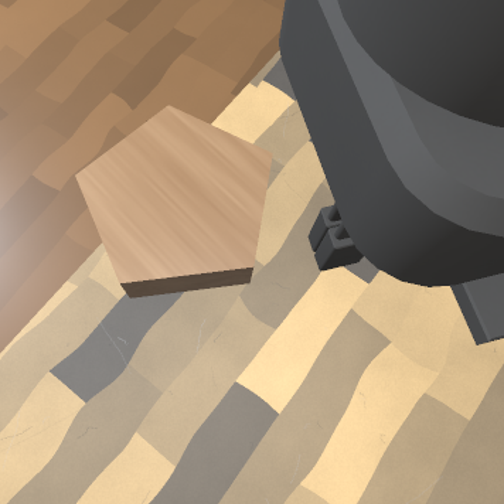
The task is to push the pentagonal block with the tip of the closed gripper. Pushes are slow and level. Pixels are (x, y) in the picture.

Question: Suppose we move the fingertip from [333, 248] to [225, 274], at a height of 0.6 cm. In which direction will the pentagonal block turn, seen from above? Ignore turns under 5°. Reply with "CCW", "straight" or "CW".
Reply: CW

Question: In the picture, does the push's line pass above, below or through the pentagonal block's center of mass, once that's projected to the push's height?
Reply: Below it

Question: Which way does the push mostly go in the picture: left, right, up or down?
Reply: left
